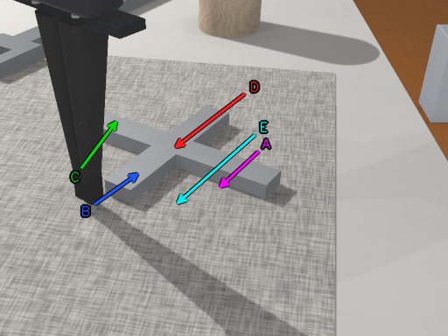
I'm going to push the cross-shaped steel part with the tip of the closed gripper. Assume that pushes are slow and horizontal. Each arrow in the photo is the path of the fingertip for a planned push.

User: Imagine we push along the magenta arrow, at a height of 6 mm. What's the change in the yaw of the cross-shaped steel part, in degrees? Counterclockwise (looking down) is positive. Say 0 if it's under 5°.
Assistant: -25
